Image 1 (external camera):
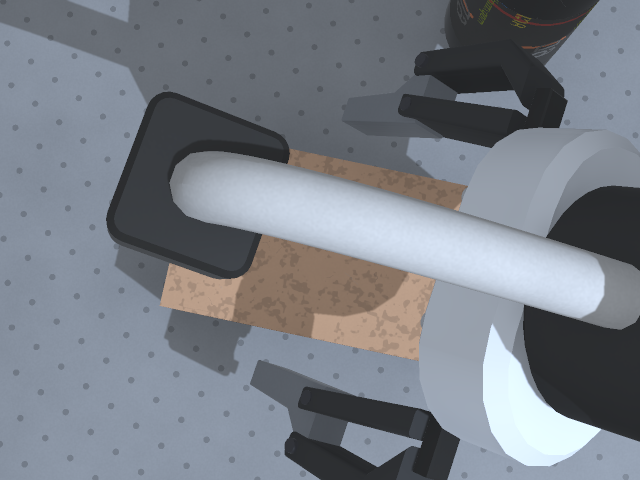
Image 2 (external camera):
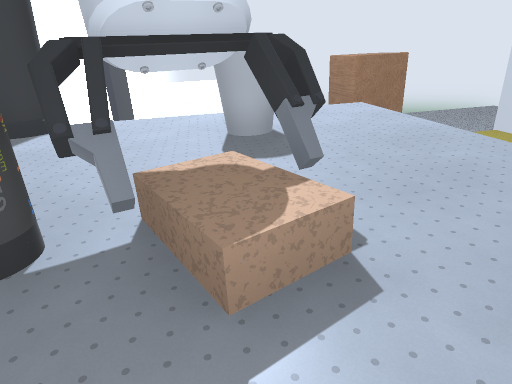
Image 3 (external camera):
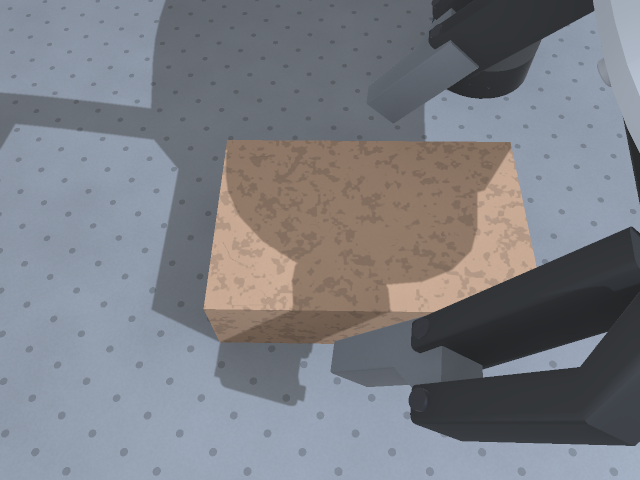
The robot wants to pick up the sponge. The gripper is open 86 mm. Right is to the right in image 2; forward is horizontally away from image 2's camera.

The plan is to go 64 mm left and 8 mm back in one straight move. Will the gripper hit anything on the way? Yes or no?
Yes
